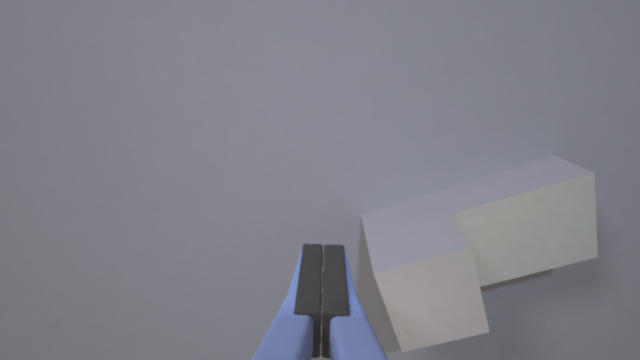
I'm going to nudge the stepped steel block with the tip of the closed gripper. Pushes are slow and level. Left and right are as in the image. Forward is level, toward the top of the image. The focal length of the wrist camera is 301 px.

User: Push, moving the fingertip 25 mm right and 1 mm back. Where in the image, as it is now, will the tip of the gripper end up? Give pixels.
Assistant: (403, 267)

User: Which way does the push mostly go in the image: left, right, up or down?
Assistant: right

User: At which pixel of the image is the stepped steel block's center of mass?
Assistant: (459, 247)

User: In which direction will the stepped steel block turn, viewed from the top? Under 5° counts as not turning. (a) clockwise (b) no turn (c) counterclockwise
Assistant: b
